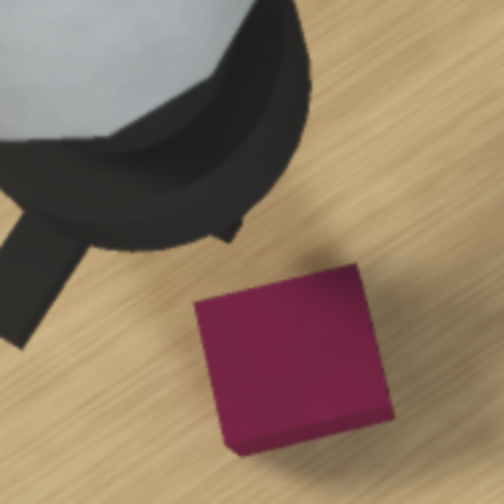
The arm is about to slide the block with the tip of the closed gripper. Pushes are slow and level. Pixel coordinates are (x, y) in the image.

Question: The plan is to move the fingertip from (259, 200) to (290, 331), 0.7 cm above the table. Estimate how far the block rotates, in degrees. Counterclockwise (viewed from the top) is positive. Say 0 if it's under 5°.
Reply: 0
